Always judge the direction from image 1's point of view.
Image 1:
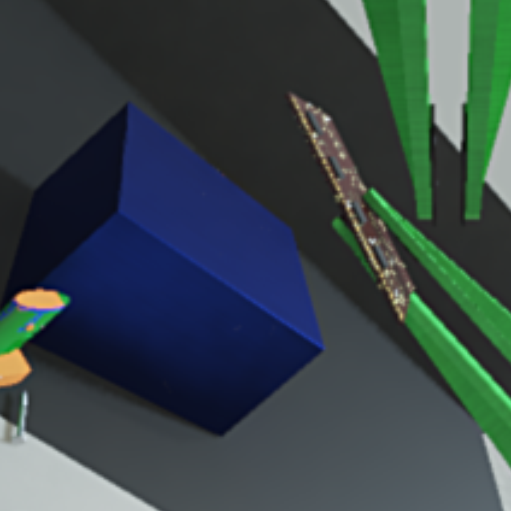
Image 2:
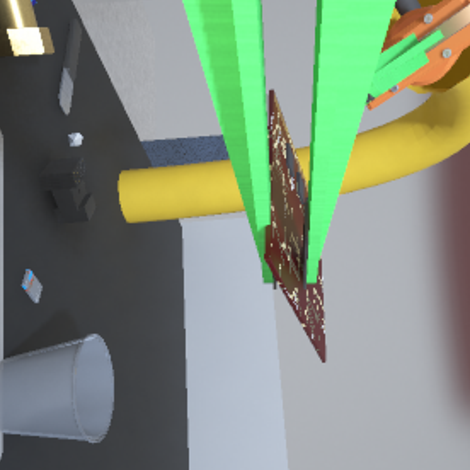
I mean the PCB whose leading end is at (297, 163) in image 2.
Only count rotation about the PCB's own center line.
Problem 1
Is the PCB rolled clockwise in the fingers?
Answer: Yes
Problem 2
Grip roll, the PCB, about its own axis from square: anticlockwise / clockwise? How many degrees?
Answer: Clockwise, 15.5°
